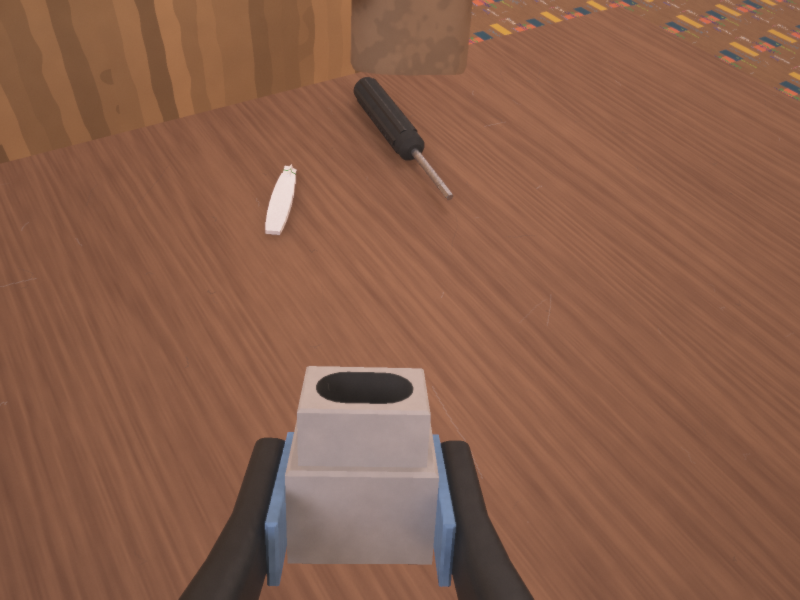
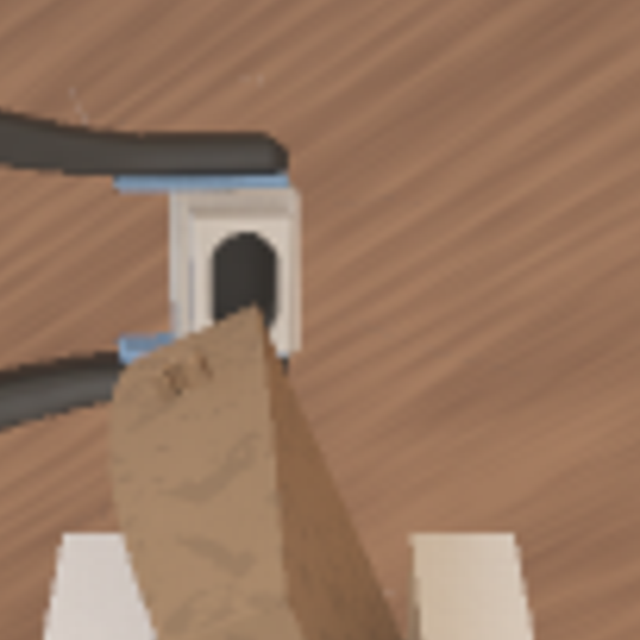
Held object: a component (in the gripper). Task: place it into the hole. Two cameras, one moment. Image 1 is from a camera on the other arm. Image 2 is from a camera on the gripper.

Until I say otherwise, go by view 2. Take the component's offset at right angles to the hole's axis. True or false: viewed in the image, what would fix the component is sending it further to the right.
True
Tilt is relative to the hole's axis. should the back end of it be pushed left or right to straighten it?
right
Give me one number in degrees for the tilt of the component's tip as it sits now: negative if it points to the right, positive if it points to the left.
-4°
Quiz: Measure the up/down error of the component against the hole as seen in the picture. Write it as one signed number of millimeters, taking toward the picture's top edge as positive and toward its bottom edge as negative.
-3.8 mm
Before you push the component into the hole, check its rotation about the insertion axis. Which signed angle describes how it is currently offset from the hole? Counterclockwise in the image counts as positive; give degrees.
+23°
